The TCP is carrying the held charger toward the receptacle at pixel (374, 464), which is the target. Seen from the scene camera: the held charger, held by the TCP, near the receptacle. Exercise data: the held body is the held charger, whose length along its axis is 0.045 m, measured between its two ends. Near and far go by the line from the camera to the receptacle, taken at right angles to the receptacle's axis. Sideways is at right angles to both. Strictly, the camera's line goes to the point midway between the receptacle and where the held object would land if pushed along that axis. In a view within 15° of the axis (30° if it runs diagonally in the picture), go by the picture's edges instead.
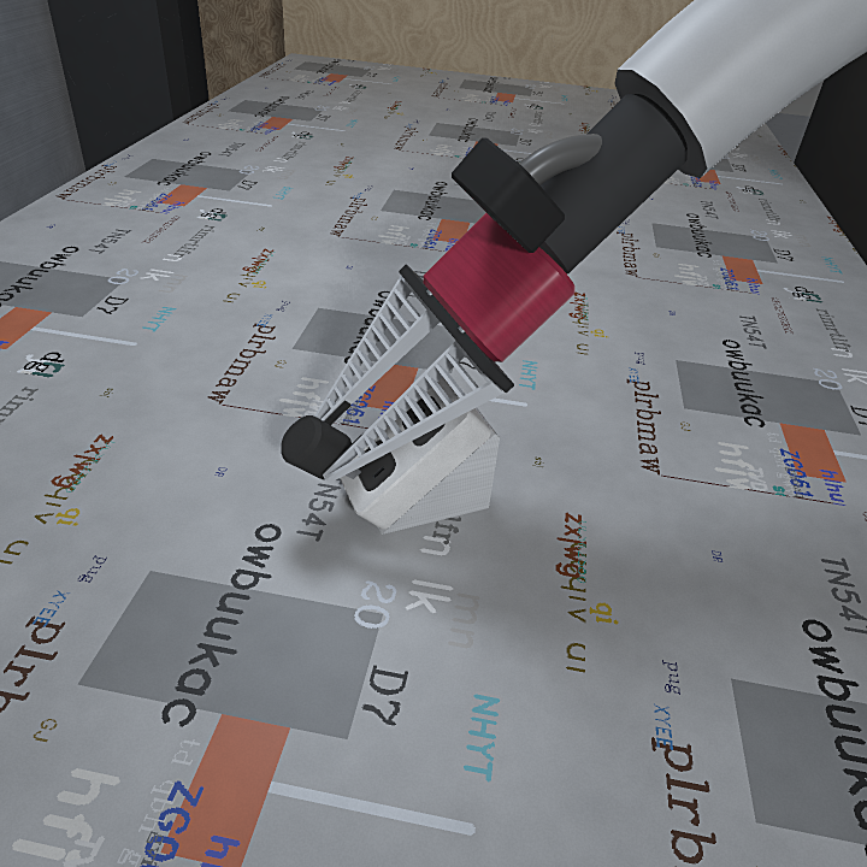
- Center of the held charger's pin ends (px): [353, 467]
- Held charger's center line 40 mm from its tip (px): [304, 441]
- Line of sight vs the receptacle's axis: 49°
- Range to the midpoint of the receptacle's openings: 39.6 cm
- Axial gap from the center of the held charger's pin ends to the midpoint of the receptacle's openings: 2.0 mm
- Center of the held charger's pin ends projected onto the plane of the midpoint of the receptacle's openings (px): [355, 468]
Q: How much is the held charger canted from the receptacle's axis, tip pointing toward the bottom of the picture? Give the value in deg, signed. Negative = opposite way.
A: -4
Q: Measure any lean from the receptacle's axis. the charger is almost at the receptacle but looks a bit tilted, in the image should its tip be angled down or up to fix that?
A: its tip should be angled down.
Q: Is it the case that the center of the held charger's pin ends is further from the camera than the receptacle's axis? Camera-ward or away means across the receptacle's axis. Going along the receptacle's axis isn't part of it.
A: Yes
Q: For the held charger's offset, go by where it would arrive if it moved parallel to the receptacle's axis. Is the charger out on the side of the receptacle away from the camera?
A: Yes
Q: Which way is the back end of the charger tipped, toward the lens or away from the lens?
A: Toward the lens
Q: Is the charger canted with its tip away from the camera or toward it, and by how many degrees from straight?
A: Tip away from the camera, 6°
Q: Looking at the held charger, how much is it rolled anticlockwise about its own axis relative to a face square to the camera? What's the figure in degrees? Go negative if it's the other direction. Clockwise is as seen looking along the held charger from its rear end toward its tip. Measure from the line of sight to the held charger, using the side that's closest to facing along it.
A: -24
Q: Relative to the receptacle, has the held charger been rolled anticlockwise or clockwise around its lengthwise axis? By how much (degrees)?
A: 0°
